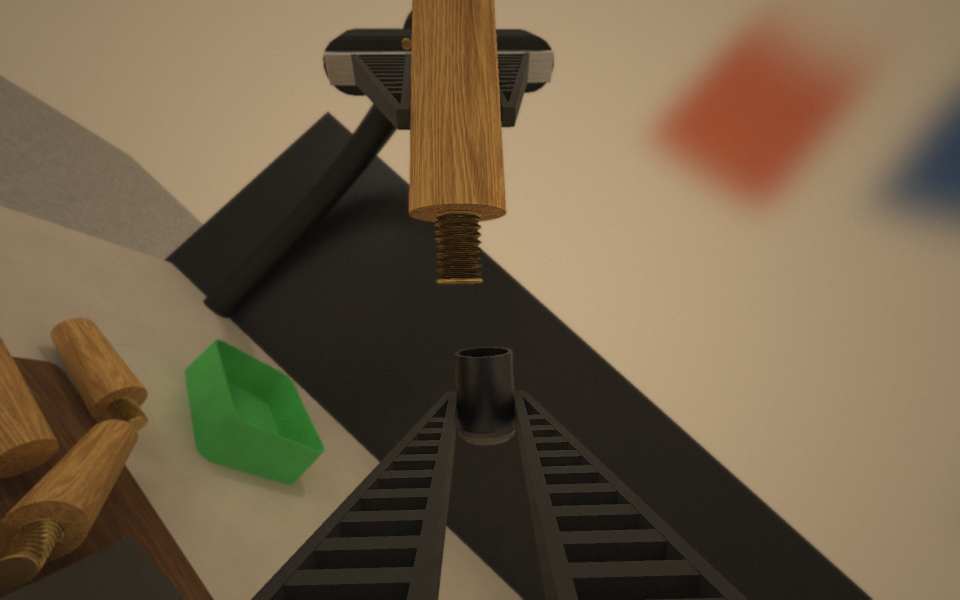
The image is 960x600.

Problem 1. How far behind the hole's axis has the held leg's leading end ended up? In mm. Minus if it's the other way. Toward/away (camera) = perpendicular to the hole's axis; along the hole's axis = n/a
2.5

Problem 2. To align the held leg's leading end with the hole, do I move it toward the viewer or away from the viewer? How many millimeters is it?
toward, 2.5 mm

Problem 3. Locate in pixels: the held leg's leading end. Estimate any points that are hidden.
(459, 283)

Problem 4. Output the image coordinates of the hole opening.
(483, 351)

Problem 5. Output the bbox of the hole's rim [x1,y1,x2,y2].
[458, 347, 508, 356]

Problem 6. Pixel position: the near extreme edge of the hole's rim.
(484, 356)

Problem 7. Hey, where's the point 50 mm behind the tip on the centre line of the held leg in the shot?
(456, 132)

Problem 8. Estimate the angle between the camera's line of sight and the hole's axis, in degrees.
80°

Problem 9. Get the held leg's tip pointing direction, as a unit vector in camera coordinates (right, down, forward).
[0.02, 1.00, 0.02]

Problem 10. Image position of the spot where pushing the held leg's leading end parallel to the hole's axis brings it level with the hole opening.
(462, 351)

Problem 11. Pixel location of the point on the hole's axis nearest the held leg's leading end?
(479, 282)

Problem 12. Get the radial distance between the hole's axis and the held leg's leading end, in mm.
7.2 mm
